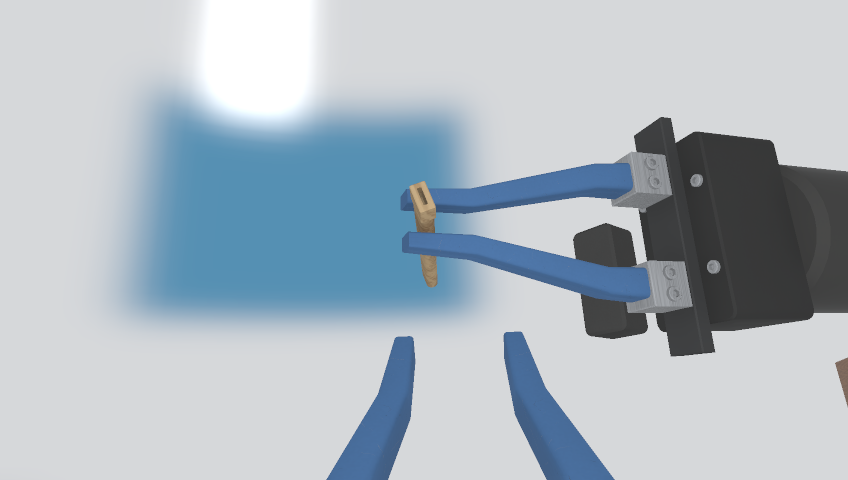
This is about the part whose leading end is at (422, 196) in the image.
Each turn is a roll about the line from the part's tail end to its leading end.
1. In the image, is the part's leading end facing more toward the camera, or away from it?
Toward
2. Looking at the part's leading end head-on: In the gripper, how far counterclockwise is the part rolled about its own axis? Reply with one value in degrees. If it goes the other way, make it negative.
18
